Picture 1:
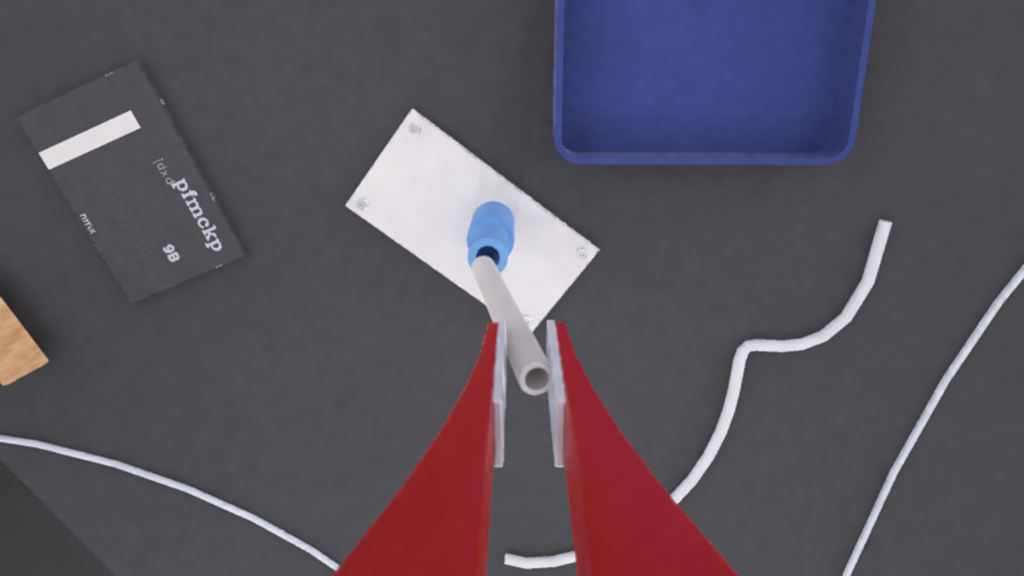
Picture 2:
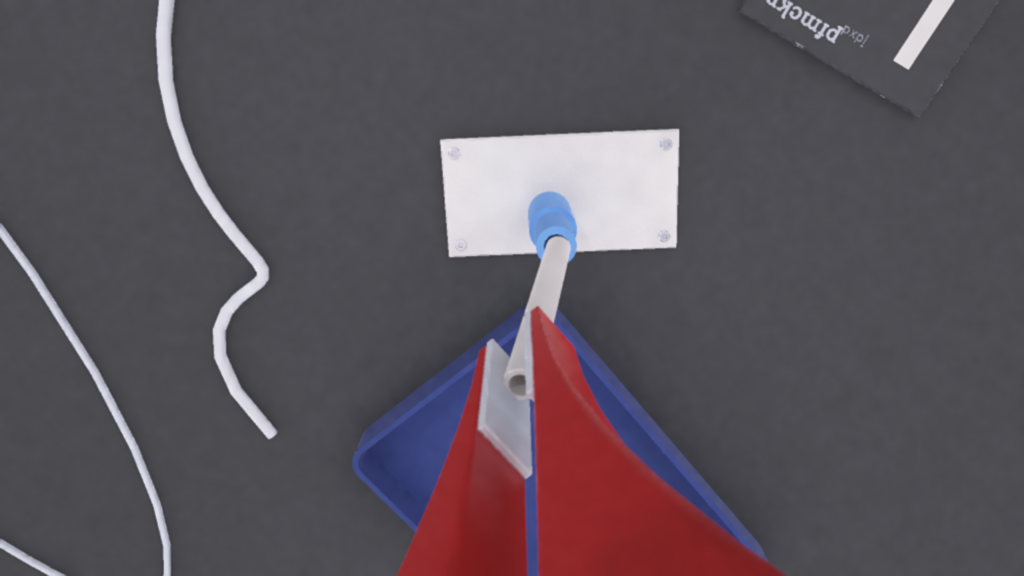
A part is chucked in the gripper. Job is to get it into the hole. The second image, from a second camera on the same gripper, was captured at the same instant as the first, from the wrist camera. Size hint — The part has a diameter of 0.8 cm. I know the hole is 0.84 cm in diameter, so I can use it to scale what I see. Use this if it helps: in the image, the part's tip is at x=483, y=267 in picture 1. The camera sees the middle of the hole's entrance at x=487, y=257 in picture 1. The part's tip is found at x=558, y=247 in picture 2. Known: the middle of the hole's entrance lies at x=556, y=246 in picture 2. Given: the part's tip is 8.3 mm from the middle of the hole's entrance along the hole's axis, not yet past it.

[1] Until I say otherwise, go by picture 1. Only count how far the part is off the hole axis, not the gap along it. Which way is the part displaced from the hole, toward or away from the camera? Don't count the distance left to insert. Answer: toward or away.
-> away
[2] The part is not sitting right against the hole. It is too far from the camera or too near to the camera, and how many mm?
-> Too far from the camera, by 1 mm.
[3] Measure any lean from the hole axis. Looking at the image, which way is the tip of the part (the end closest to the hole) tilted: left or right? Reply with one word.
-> left
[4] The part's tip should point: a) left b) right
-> b
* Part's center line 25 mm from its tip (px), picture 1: x=494, y=291
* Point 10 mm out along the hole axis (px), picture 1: x=486, y=265
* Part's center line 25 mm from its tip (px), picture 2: x=550, y=277
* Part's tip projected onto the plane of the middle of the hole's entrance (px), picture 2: x=557, y=241
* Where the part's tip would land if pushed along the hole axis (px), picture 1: x=484, y=260
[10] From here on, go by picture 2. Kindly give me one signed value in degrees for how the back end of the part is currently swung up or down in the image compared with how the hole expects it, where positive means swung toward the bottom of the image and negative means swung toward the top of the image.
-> +6.3°
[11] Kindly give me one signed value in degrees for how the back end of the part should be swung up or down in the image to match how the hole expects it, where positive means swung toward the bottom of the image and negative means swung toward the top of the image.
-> -6.3°
